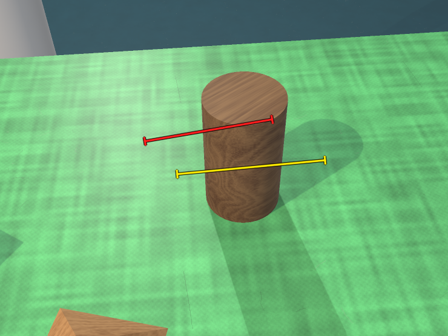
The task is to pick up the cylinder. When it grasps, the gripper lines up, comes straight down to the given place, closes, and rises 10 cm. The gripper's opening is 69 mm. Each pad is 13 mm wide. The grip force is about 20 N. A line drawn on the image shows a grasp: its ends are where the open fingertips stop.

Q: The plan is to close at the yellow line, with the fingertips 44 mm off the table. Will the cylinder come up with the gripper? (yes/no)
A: no
